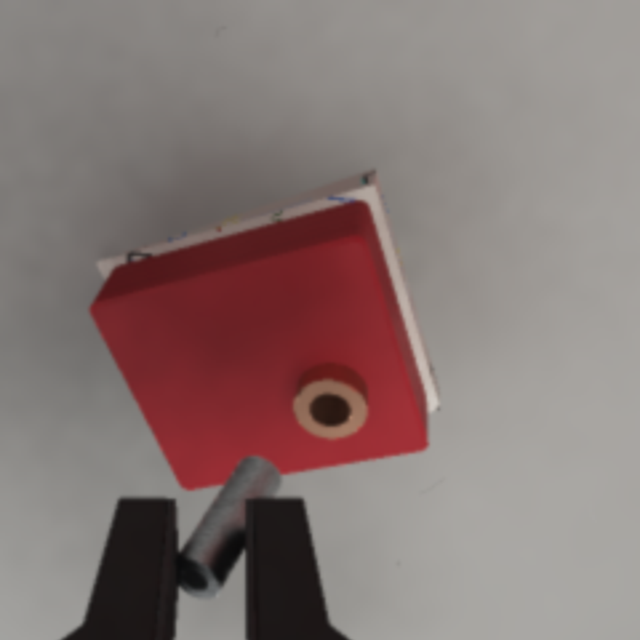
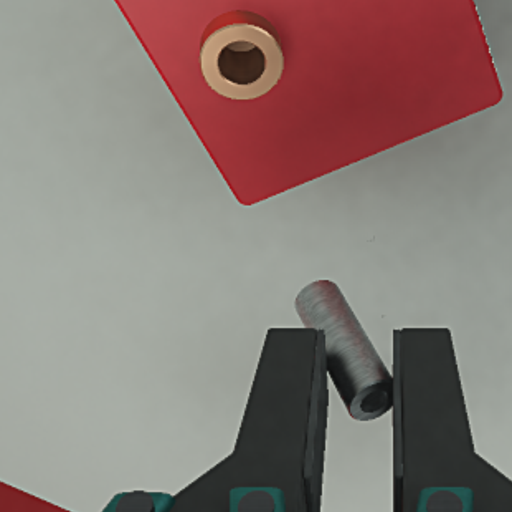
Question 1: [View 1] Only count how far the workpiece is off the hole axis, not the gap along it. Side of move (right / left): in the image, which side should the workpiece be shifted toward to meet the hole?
Right
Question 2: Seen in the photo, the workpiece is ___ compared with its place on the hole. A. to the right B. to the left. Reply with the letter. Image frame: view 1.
B
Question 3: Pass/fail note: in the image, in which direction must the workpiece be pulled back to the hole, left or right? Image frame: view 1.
Right
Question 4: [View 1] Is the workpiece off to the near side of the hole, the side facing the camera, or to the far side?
near
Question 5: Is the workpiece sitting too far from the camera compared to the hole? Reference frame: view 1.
No
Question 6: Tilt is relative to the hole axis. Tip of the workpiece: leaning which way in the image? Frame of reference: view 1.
Right
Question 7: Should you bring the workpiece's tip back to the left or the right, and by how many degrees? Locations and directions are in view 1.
The left, 15°
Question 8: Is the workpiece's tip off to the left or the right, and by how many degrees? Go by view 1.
The right, 15°
